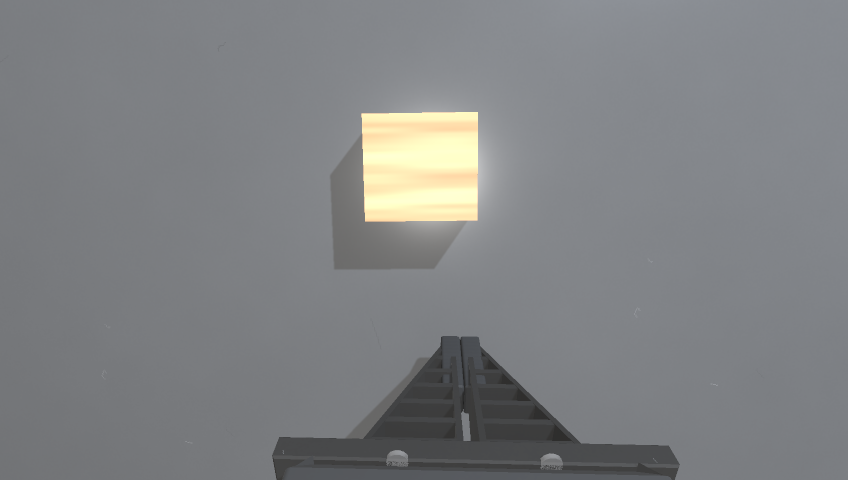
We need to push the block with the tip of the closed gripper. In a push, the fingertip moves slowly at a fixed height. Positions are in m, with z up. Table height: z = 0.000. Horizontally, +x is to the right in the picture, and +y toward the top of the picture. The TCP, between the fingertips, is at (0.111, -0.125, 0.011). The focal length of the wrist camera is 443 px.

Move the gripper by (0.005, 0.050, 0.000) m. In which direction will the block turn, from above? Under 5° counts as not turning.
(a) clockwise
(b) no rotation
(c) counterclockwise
c

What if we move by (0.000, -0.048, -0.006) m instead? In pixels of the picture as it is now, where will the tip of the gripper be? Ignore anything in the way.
(457, 465)
